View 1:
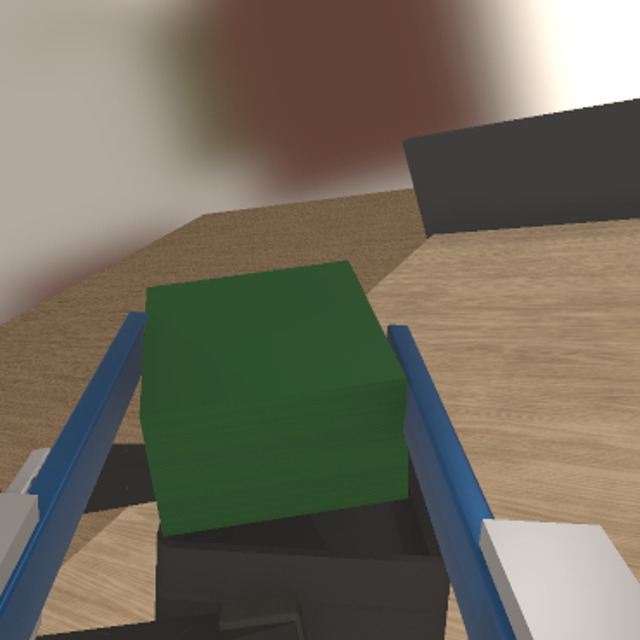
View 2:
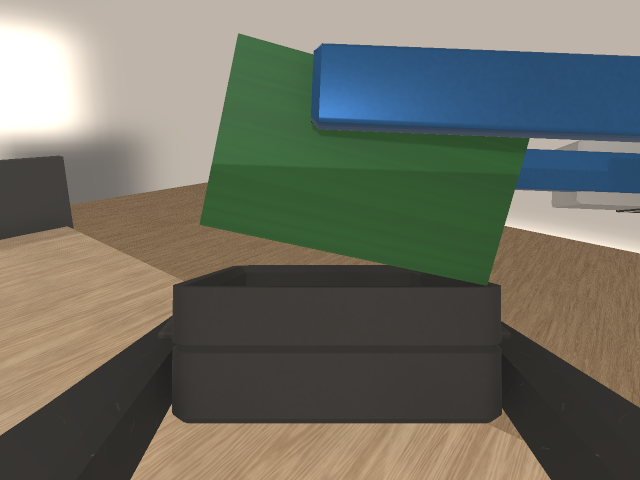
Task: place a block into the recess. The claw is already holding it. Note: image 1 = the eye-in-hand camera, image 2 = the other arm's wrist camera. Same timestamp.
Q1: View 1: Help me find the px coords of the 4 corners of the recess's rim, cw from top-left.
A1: [203, 421], [393, 432], [431, 550], [177, 535]
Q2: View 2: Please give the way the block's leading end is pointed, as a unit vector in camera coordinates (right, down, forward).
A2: [-0.23, 0.97, 0.11]
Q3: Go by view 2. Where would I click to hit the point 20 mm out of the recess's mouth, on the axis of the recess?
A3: [331, 192]
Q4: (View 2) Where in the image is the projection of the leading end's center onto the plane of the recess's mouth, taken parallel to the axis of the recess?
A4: [329, 275]
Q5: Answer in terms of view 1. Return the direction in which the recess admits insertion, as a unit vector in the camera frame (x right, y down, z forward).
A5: [-0.05, 0.98, 0.19]
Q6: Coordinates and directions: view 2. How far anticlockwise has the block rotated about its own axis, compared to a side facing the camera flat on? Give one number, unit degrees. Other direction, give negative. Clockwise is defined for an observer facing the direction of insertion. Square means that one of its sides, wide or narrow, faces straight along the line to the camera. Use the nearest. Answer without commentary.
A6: 10
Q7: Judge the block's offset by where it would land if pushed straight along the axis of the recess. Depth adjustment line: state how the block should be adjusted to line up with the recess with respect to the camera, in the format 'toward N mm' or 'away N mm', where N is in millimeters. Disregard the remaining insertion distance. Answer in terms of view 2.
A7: away 7 mm
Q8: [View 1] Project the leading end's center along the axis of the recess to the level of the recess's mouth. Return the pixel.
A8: [269, 473]
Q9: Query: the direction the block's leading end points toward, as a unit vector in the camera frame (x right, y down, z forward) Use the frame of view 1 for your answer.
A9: [0.09, 0.91, 0.41]
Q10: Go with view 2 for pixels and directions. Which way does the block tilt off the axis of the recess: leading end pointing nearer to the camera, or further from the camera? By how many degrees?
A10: Further, 8 deg
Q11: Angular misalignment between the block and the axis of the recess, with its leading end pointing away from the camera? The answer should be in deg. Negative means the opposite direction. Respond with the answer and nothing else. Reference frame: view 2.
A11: 8
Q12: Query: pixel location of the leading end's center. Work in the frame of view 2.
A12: [329, 234]
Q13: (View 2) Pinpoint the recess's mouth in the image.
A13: [331, 273]
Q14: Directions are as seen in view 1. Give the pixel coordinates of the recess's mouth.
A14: [301, 476]
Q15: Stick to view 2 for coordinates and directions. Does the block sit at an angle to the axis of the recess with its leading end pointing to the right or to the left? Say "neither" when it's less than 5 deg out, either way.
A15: Left
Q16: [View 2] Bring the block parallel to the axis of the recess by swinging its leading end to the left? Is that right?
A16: No
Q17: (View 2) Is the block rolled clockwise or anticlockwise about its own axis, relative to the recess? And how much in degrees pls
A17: Anticlockwise, 8 deg
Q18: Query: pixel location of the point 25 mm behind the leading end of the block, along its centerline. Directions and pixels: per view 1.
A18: [261, 345]
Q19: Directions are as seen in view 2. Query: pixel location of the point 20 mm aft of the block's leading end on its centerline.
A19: [350, 148]
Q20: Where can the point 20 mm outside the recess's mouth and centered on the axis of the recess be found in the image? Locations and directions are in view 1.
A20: [306, 396]
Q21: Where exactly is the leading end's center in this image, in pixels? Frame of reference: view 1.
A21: [271, 436]
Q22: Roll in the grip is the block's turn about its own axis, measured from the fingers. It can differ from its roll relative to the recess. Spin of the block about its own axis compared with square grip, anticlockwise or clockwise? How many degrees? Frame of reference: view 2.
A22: Anticlockwise, 8 deg
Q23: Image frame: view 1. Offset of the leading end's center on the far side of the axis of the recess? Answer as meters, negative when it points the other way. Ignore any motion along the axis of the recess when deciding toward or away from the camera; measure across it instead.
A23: 0.000
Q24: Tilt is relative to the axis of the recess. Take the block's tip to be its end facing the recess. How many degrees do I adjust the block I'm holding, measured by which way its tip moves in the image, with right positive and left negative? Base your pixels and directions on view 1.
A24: -7°
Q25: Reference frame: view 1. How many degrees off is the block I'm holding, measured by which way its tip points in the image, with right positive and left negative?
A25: 7°
